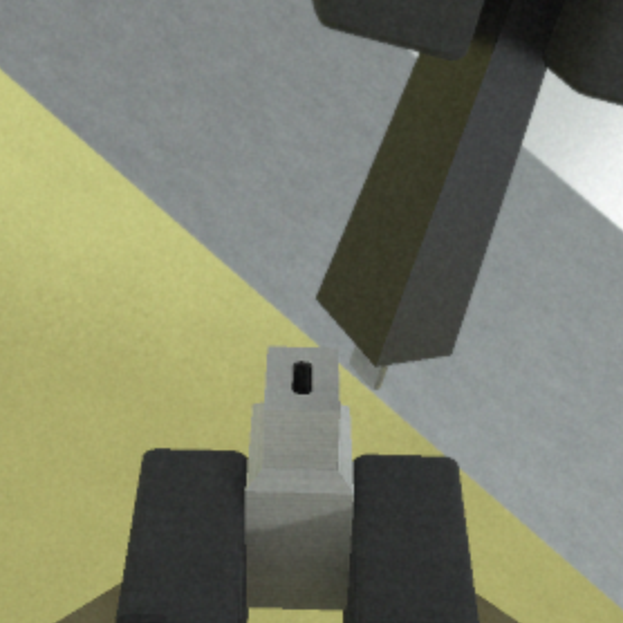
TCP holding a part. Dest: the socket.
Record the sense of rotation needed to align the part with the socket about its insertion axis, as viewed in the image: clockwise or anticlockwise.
clockwise
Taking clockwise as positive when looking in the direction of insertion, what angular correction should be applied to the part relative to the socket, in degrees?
32°
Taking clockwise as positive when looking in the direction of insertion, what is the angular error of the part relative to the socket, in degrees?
-32°
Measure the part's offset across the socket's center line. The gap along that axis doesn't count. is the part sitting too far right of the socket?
yes
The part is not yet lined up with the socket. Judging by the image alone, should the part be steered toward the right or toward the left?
Toward the left
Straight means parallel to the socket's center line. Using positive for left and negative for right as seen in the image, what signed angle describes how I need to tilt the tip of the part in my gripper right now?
-14°
